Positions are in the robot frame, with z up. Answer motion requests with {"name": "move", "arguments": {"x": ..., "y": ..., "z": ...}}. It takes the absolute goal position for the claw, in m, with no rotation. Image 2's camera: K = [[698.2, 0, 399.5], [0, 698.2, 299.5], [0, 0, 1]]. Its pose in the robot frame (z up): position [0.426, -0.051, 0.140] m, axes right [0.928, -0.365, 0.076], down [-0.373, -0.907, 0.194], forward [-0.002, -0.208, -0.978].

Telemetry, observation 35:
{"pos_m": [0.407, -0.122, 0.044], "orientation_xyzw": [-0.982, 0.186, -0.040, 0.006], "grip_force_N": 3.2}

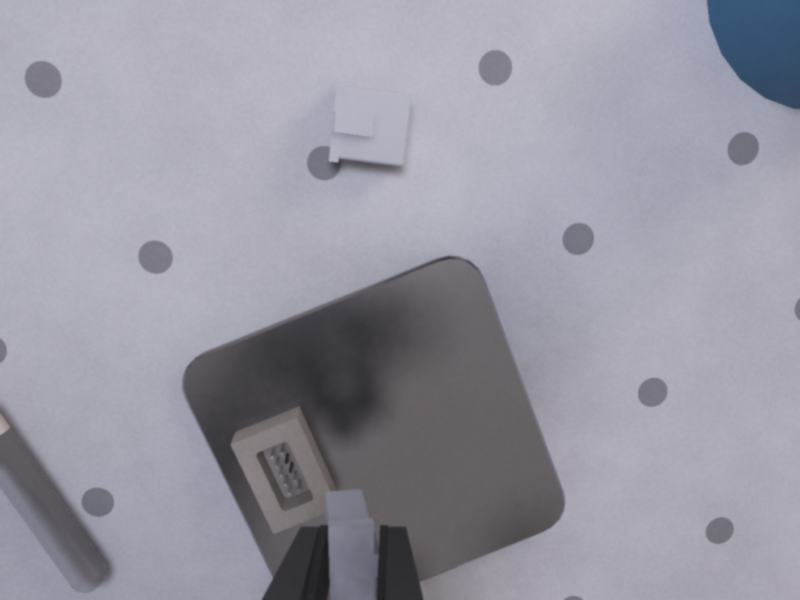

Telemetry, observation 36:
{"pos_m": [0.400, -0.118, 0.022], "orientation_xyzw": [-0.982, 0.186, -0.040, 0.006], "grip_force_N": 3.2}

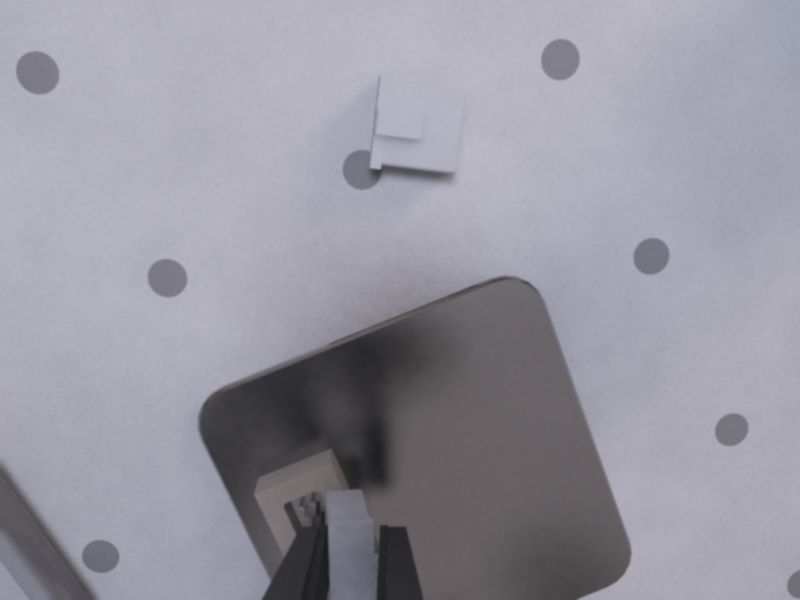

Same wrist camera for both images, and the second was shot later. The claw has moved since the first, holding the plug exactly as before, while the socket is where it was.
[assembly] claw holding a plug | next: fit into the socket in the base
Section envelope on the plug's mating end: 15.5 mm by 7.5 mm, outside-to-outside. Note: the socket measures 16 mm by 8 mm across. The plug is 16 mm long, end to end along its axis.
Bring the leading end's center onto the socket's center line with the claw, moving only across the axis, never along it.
{"name": "move", "arguments": {"x": 0.394, "y": -0.117, "z": 0.022}}
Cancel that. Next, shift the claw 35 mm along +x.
{"name": "move", "arguments": {"x": 0.435, "y": -0.118, "z": 0.022}}
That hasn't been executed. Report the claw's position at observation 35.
[0.407, -0.122, 0.044]
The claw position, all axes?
[0.400, -0.118, 0.022]
